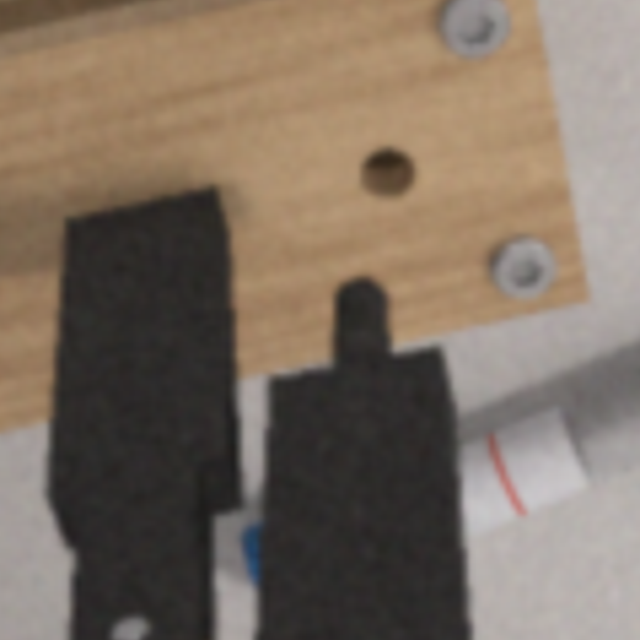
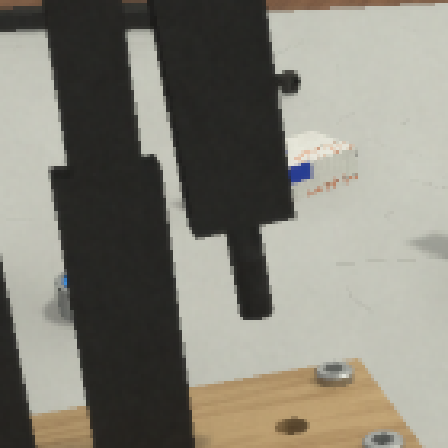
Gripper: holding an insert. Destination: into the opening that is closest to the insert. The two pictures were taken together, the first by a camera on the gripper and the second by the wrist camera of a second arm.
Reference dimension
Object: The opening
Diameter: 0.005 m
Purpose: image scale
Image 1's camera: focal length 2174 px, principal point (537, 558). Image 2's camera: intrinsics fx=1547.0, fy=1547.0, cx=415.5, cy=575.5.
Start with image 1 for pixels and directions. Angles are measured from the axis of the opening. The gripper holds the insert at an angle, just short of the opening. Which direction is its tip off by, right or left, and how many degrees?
Right, 4 degrees
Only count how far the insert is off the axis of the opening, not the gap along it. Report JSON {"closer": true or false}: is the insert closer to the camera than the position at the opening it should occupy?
{"closer": false}
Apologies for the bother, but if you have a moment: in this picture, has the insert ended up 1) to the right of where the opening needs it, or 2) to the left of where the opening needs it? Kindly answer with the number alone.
2
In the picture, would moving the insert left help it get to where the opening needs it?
No
